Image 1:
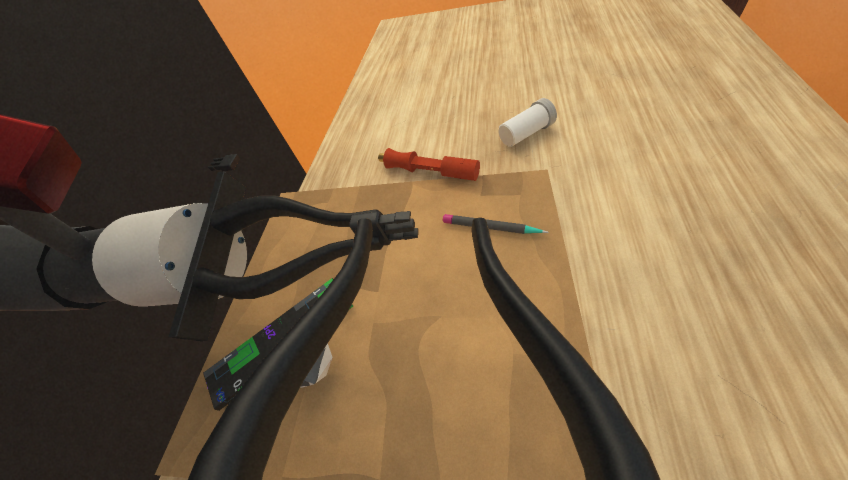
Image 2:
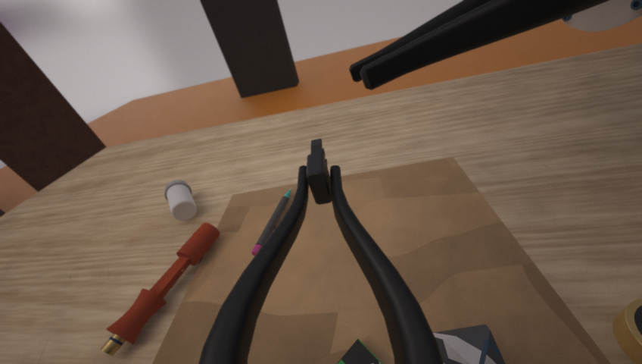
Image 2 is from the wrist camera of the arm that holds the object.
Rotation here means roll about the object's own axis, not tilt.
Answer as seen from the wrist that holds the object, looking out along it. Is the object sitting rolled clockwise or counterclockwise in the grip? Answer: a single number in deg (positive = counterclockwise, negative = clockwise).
13
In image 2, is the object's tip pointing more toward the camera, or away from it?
Away
